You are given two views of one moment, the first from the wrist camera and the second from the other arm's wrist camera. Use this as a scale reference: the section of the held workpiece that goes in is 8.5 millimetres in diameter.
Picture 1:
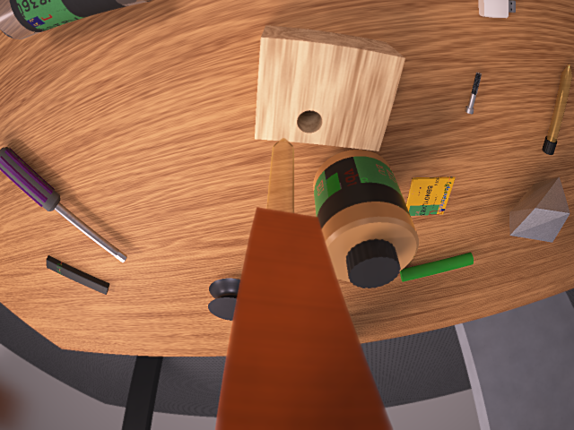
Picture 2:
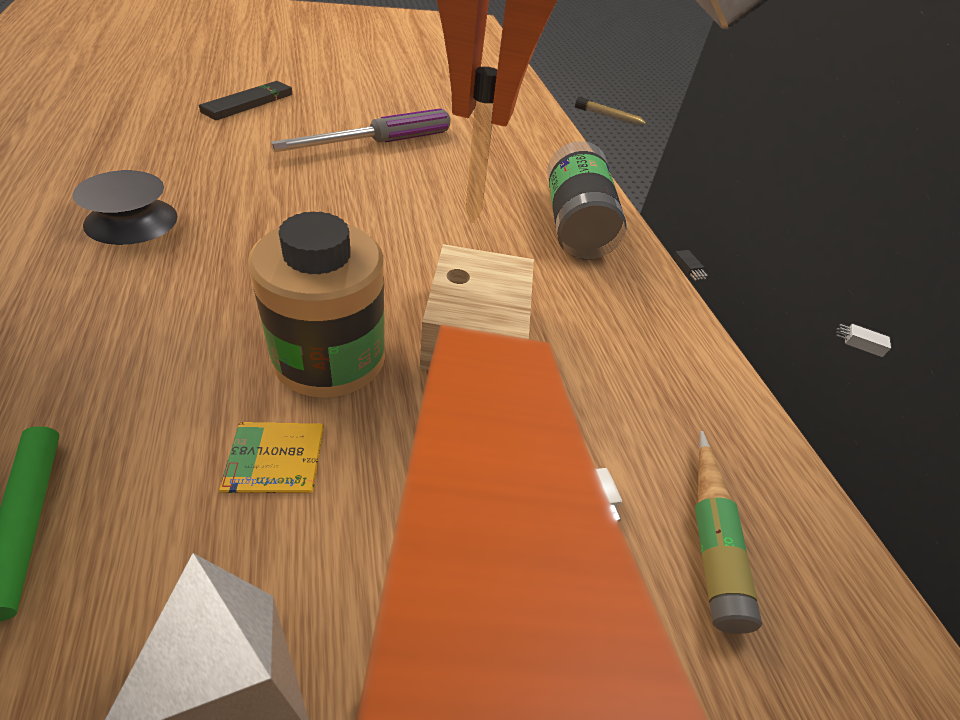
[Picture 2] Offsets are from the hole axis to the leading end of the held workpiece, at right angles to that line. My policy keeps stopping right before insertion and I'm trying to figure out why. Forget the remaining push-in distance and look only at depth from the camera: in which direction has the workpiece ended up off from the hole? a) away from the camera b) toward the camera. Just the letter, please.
a

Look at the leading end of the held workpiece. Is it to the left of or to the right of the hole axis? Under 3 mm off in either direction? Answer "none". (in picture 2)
right

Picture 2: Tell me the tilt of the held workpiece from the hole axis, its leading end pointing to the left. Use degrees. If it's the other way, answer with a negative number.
-1

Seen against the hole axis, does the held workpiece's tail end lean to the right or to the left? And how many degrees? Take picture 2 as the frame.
1° left
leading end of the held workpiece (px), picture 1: (283, 140)
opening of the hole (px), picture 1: (309, 121)
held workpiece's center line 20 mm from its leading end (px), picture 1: (282, 168)
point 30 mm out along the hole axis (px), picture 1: (314, 154)
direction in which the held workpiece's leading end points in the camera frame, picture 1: [0.02, -0.70, 0.72]
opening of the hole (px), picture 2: (458, 276)
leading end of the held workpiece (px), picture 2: (472, 221)
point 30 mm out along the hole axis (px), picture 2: (463, 228)
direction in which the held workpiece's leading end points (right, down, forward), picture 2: [-0.11, 0.69, 0.72]
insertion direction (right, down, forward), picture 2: [-0.13, 0.68, 0.73]
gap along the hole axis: 26 mm
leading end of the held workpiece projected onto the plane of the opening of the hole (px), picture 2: (467, 263)
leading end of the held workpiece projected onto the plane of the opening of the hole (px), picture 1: (284, 113)
